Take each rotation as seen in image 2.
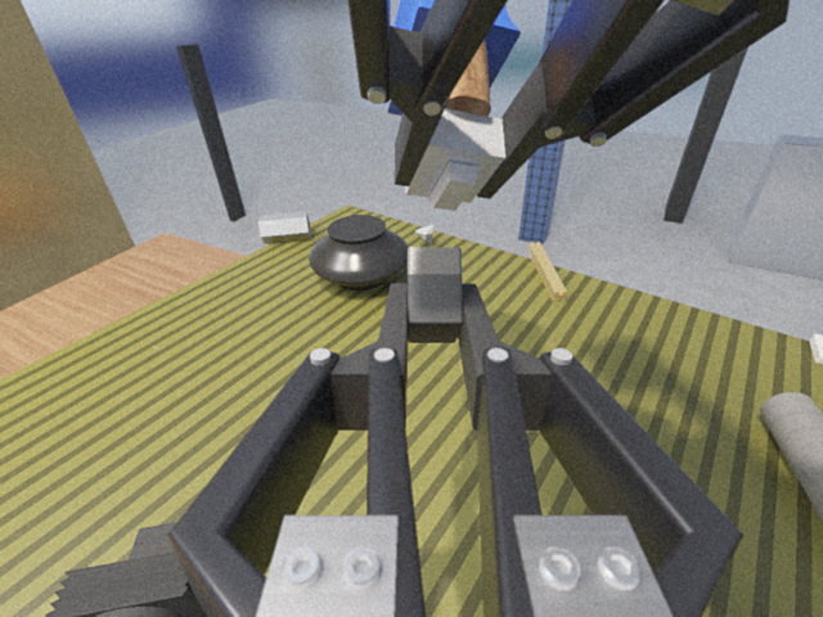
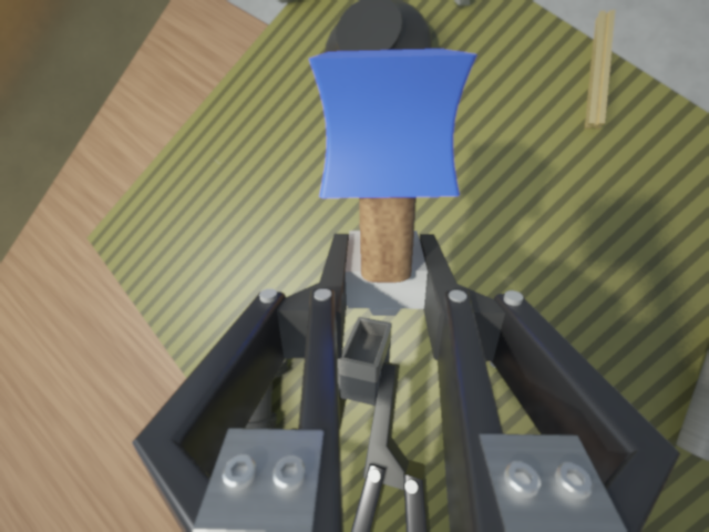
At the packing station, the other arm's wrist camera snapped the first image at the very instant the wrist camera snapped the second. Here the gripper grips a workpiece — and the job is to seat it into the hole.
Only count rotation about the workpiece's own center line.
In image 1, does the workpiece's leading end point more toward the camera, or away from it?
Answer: toward
